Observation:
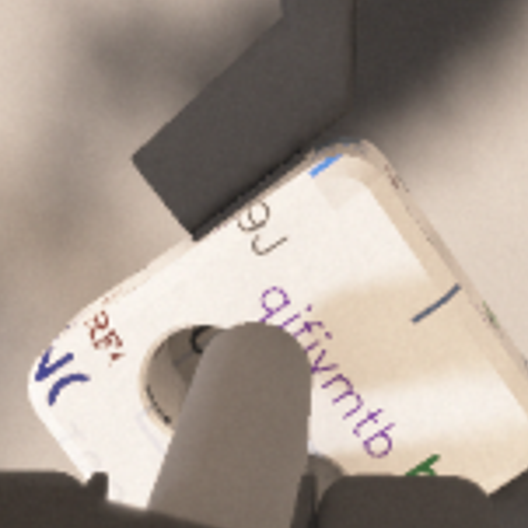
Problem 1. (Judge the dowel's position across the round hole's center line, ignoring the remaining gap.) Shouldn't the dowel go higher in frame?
No

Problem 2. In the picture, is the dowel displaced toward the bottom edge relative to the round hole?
No

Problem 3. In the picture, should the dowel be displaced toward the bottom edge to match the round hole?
Yes

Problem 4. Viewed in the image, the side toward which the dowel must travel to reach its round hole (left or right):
Left

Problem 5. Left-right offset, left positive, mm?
-6 mm
